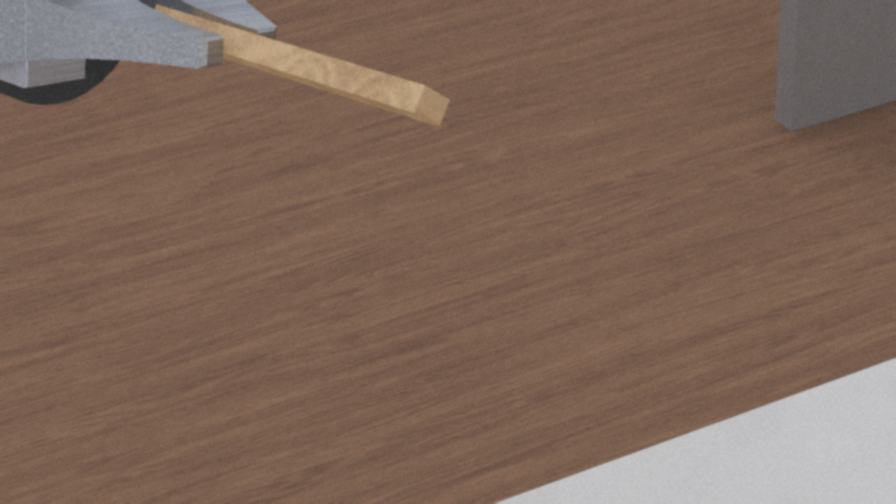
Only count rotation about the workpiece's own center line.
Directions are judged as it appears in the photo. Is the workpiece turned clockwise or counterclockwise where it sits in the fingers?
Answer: clockwise
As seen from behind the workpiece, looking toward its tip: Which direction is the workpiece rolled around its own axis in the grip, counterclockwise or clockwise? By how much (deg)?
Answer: 26° counterclockwise
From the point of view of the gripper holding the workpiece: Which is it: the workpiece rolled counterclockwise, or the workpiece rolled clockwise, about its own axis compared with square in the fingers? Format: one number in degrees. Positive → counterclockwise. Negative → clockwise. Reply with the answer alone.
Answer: 26
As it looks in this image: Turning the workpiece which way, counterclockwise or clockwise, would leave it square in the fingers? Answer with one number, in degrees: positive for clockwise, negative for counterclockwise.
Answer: -26
